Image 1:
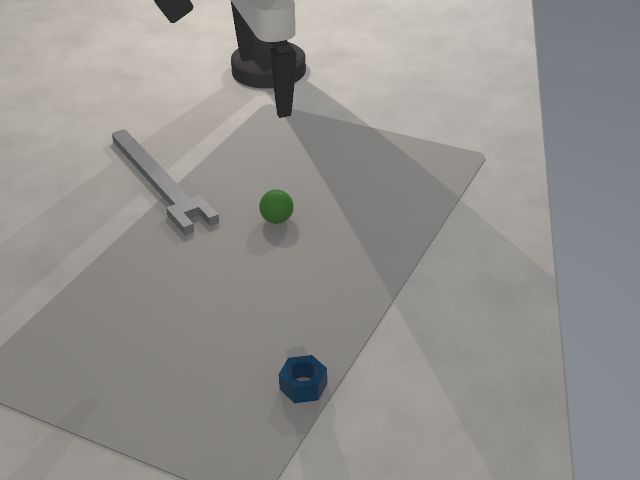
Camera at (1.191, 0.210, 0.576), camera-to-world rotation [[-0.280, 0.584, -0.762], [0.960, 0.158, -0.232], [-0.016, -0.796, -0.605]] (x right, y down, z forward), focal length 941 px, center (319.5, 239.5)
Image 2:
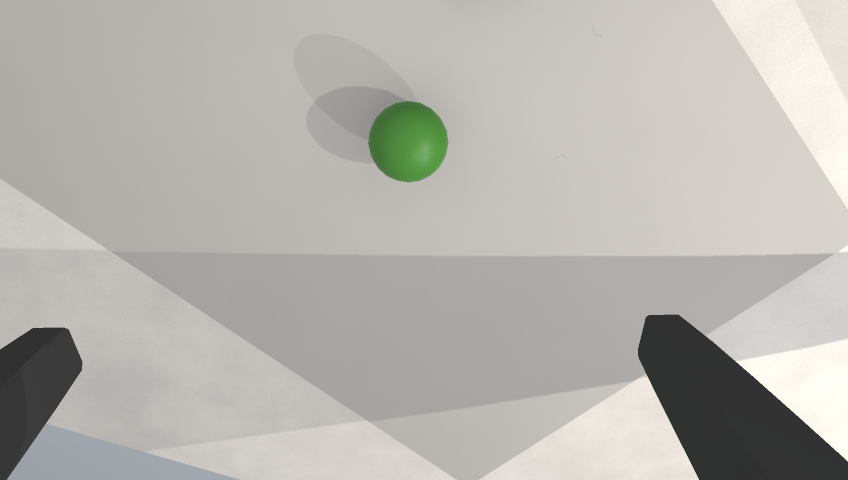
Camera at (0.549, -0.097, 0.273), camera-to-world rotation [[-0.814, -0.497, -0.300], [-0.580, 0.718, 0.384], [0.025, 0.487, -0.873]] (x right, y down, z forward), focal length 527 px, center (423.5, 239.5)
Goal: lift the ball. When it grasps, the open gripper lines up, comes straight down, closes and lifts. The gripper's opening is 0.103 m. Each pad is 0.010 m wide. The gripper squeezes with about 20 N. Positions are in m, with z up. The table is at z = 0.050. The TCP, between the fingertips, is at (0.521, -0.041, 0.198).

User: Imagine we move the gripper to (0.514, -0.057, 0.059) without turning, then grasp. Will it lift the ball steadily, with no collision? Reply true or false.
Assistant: false

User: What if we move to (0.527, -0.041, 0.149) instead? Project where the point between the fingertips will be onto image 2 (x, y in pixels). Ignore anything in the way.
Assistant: (355, 205)

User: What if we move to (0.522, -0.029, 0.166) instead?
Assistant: (342, 283)

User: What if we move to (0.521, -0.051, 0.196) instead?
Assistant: (394, 293)

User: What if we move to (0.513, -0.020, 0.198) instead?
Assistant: (339, 421)
